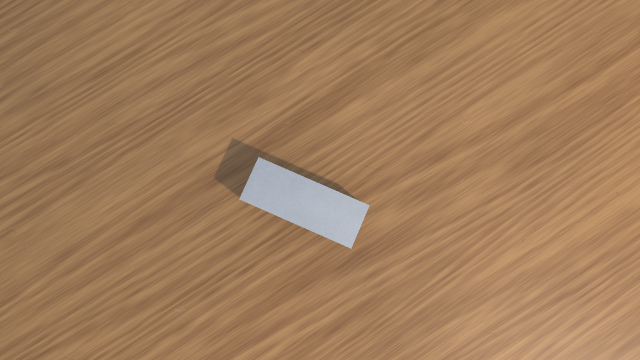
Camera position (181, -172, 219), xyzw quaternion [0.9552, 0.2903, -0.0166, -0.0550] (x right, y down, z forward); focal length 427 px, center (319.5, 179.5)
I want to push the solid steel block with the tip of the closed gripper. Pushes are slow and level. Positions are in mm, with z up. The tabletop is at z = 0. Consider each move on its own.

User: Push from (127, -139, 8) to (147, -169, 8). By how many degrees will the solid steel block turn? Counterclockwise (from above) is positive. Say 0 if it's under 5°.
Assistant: 24

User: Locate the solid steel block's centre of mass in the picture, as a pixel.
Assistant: (304, 203)

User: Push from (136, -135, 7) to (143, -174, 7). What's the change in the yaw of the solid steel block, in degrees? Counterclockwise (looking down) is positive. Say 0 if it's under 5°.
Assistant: 32

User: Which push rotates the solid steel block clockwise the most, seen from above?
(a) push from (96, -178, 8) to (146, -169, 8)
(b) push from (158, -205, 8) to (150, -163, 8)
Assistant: (b)

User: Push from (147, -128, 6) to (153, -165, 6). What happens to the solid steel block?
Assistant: It slides, and turns counterclockwise by about 15° (seen from above).

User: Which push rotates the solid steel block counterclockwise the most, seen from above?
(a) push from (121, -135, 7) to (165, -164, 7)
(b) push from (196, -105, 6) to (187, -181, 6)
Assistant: (a)

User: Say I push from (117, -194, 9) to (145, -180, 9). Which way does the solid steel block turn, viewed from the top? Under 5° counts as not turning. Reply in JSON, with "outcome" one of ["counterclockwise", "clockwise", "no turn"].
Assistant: {"outcome": "no turn"}

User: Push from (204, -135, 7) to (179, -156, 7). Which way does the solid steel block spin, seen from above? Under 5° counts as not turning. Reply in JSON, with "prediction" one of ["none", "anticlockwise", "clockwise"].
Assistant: {"prediction": "clockwise"}
